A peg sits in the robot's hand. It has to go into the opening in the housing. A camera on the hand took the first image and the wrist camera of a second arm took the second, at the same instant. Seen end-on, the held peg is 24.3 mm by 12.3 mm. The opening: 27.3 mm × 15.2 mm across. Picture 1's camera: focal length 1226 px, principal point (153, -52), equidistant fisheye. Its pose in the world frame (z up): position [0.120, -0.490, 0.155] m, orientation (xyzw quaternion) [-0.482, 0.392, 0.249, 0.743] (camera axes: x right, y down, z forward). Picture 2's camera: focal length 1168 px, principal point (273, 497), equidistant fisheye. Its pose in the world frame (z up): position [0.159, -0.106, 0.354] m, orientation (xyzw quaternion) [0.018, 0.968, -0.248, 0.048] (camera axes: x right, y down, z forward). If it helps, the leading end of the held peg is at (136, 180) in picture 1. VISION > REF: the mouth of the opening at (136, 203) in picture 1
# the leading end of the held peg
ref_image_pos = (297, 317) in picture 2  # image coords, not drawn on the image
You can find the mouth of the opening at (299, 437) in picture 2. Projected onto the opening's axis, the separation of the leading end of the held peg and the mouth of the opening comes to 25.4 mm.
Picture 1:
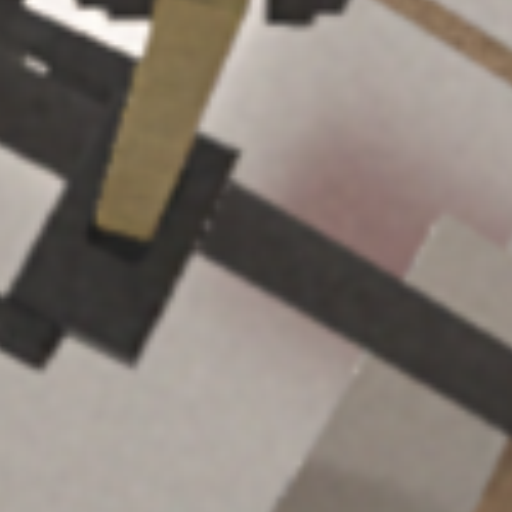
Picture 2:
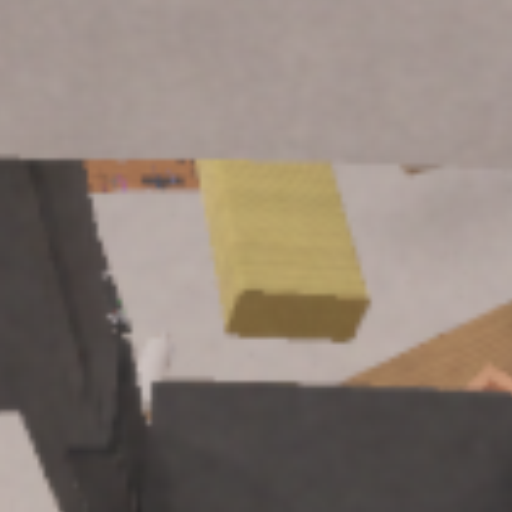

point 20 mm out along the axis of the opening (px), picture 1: (137, 186)
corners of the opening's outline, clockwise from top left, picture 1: (133, 139), (191, 167), (139, 269), (80, 239)
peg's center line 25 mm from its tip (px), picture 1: (150, 139)
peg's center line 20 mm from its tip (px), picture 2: (280, 238)
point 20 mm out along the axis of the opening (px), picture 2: (298, 342)
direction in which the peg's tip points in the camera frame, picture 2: [0.15, 0.84, -0.52]
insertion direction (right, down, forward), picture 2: [-0.01, 0.86, -0.51]
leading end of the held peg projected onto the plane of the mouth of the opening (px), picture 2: (298, 435)
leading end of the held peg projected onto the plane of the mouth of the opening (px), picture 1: (135, 202)
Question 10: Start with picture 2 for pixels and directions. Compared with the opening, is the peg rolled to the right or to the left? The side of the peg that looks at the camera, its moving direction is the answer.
right
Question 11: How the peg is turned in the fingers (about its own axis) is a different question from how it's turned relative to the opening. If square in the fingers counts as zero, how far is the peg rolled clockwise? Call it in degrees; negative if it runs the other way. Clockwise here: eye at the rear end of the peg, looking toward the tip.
13
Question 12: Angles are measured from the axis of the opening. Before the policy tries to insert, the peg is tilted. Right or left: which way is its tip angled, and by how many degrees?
Right, 9 degrees
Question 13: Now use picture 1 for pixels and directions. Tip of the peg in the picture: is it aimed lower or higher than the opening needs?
lower
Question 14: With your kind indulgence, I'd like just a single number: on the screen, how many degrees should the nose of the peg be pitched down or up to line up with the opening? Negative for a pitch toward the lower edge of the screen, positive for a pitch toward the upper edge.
+7°
